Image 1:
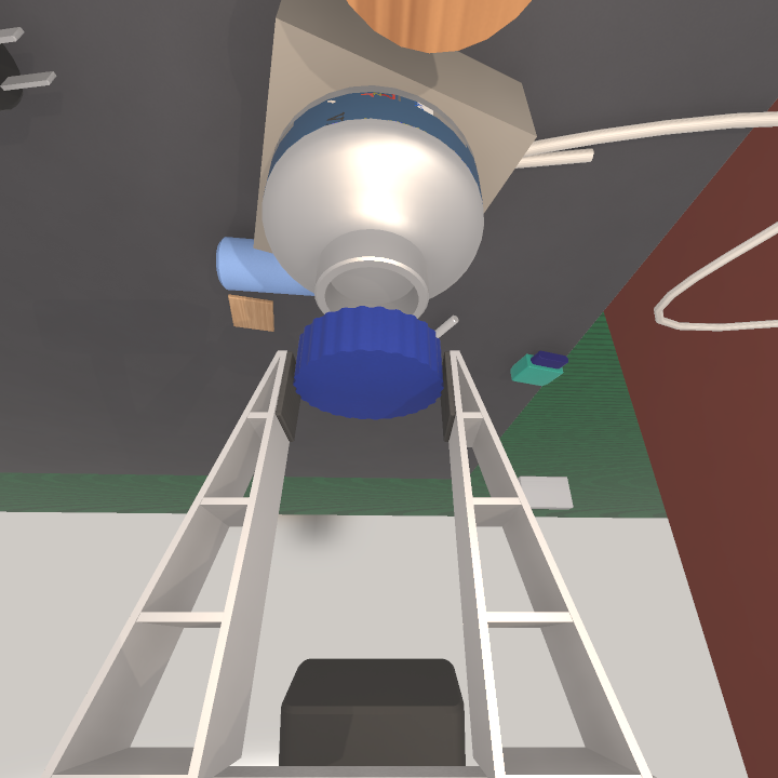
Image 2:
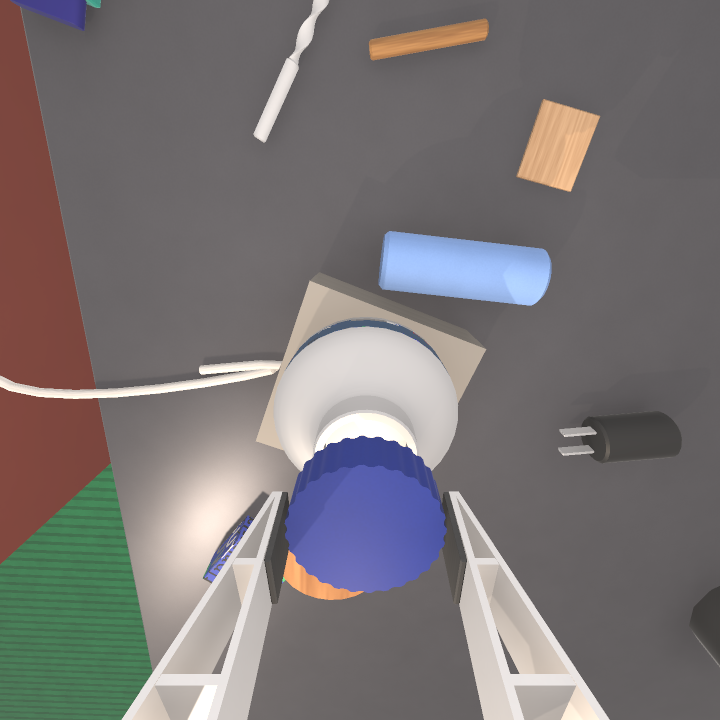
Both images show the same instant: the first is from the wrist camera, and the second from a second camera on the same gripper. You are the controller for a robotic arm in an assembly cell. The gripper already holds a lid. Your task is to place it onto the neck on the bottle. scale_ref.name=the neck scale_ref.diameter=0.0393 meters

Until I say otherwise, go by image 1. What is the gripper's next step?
It's lined up and straight, so push it straight on.
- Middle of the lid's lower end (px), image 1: (370, 351)
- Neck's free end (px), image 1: (372, 301)
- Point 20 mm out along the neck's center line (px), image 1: (370, 349)
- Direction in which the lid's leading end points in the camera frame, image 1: [0.00, -0.88, 0.47]
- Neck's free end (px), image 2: (365, 458)
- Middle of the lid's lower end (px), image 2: (365, 498)
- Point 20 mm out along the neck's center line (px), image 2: (365, 496)
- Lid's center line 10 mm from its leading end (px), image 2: (365, 522)
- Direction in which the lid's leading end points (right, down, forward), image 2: [0.00, -0.33, 0.94]
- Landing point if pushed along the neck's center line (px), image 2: (365, 459)
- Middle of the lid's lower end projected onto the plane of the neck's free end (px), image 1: (372, 300)
